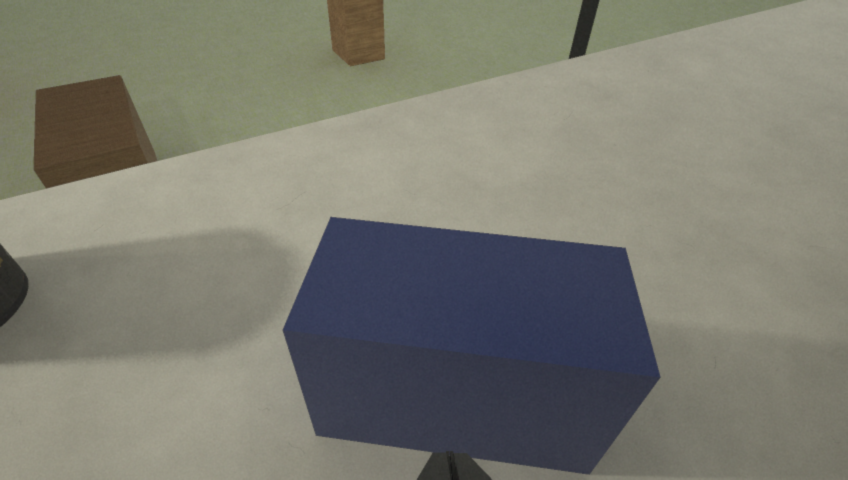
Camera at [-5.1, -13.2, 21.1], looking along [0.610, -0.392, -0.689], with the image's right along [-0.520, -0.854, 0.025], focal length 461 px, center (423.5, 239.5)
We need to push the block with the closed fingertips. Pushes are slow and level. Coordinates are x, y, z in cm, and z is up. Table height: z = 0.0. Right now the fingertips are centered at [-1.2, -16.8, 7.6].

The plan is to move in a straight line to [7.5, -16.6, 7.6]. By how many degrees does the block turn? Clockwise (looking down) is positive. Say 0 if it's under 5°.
25

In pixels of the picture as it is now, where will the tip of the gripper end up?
[323, 268]

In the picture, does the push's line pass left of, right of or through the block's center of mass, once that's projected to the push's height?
Left of it
